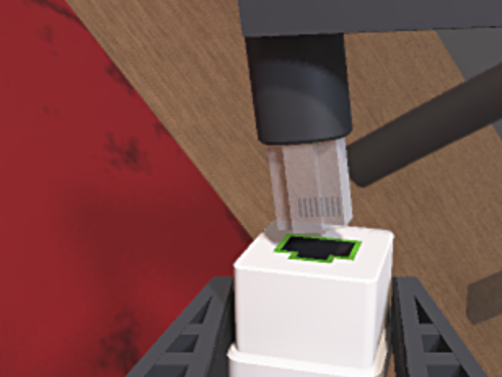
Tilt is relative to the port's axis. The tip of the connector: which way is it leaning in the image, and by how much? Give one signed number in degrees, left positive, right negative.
-7°
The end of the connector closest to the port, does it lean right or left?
It leans right.
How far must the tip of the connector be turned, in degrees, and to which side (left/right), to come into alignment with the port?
7 degrees, left
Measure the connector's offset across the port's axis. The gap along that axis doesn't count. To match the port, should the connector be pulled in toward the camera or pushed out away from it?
Pushed out
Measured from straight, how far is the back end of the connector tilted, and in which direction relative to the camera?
5°, away from the camera
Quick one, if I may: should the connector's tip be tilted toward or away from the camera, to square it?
Away
